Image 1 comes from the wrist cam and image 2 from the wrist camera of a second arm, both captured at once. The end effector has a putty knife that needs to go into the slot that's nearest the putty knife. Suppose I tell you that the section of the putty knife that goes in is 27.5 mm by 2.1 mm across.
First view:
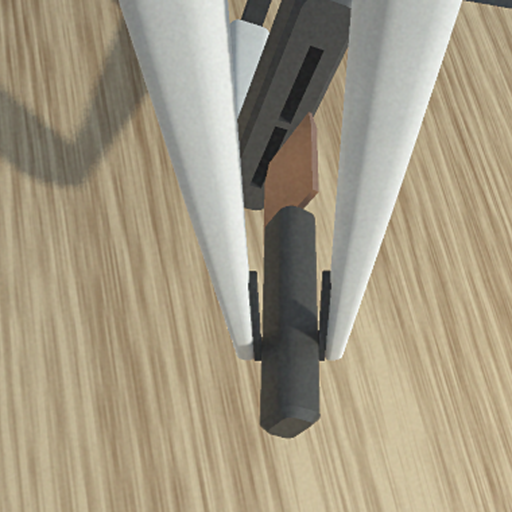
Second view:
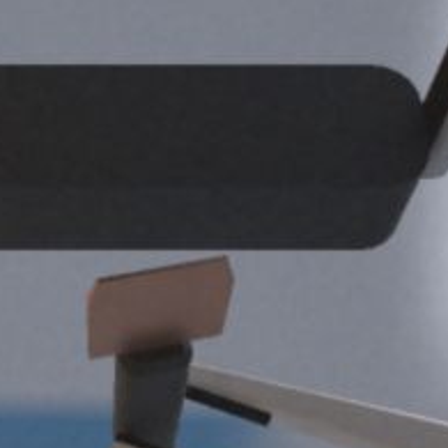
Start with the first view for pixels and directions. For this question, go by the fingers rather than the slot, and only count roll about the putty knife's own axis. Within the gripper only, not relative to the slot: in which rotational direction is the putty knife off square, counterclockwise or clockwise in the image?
Clockwise
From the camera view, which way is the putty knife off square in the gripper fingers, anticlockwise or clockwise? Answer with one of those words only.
clockwise
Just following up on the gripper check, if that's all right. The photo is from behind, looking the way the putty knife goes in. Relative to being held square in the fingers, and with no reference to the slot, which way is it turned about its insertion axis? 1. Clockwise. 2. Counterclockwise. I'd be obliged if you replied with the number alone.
1
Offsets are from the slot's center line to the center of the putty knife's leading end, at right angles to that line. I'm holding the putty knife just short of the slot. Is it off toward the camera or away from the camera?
It's off away from the camera.
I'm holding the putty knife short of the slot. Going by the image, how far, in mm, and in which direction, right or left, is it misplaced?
3.4 mm, left
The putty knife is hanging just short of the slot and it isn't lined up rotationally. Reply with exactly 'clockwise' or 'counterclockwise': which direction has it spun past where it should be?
clockwise
